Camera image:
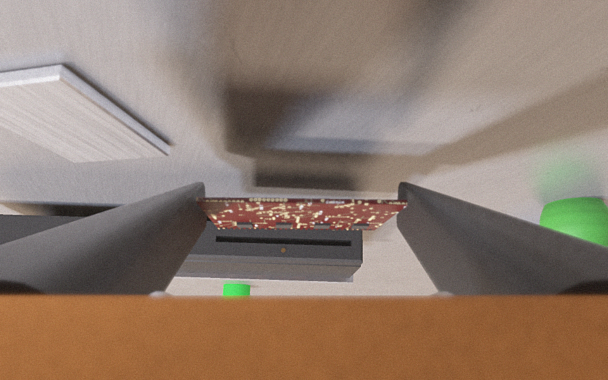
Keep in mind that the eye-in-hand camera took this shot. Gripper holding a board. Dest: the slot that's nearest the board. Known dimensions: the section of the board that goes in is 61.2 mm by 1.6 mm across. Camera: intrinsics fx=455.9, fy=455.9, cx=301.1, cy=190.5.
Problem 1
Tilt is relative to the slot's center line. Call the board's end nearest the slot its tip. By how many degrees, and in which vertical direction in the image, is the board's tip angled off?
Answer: 3.7° up
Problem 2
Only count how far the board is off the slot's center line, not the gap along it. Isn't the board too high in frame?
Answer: No
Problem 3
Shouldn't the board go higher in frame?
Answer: Yes
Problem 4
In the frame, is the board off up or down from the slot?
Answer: down
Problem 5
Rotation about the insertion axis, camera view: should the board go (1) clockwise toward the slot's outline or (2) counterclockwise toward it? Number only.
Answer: 1
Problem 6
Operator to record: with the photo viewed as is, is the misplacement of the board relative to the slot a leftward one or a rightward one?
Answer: Rightward
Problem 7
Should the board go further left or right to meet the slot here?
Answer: left
